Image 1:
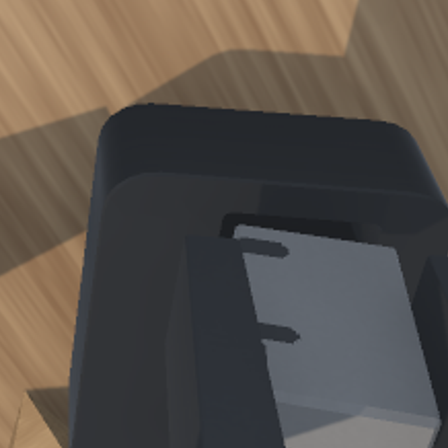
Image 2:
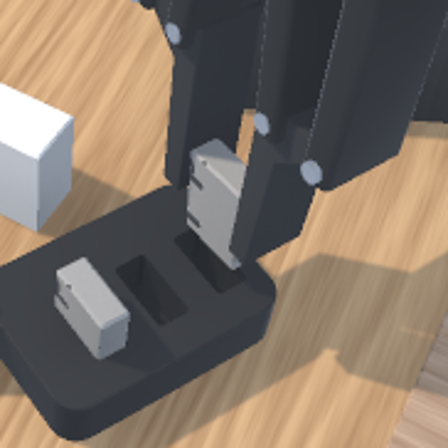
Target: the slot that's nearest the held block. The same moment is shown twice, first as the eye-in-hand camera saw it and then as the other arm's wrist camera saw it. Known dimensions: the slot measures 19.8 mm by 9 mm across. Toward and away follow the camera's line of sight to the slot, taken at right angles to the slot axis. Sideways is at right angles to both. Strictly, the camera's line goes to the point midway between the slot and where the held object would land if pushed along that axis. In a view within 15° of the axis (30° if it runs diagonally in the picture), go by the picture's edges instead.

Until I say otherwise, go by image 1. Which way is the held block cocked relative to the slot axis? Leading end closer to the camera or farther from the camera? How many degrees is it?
2° farther
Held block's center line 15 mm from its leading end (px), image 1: (323, 353)
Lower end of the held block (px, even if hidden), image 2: (221, 240)
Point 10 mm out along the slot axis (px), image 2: (214, 233)
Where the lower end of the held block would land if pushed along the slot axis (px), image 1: (300, 227)
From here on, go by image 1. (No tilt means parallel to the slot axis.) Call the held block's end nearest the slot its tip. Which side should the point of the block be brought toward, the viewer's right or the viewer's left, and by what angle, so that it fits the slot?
The viewer's left, 5°
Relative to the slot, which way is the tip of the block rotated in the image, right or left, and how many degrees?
Right, 5 degrees
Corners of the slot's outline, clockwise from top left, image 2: (171, 239), (200, 224), (248, 279), (219, 295)
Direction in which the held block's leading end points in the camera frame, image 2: [0.05, 0.67, 0.74]
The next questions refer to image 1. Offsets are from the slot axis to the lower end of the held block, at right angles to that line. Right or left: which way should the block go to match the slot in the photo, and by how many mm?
Left, 1.0 mm
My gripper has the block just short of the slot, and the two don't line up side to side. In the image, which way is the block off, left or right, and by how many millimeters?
Right, 1.0 mm
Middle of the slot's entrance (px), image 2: (209, 258)
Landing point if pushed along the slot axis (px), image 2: (218, 253)
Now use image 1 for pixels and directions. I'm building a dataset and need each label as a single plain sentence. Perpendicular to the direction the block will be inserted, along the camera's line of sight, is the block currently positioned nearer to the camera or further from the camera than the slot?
It is positioned nearer to the camera.
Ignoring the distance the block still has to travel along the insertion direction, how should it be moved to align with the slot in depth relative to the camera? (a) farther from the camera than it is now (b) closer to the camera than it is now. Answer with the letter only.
a
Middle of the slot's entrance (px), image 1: (296, 244)
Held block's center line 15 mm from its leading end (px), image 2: (225, 197)
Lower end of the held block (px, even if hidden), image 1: (308, 256)
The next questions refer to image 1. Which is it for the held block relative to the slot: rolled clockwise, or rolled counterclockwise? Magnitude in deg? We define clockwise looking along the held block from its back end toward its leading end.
0°
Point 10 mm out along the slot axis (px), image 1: (313, 304)
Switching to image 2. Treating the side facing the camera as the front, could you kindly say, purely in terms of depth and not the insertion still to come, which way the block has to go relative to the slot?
Toward the front
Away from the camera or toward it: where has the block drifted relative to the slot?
Away from it
